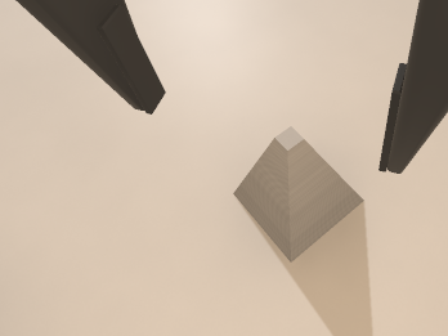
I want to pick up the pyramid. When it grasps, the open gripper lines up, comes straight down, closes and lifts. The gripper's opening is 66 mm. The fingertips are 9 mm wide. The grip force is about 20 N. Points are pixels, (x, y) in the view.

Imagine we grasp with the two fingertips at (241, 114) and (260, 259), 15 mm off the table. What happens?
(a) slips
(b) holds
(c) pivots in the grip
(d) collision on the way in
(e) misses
a
